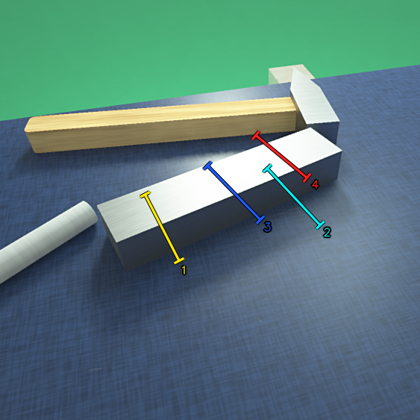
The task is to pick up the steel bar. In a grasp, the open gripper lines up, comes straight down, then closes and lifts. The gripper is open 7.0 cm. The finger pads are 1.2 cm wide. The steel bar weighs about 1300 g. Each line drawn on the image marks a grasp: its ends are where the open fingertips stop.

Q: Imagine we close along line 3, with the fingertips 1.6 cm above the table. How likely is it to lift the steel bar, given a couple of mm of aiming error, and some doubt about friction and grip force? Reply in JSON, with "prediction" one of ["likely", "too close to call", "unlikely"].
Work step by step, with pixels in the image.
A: Open fingertips: (207, 165) and (260, 219)
Way in: clear.
The fingers overlap it by 1.1 cm from their tips.
Width at the pads: 3.7 cm
Once gripped, the pads press on it head-on.
Weight: about 1300 g
Center of mass: (230, 190), 0.0 cm horizontally from the middle of where it's gripped
The pads can hold that.
Answer: {"prediction": "likely"}
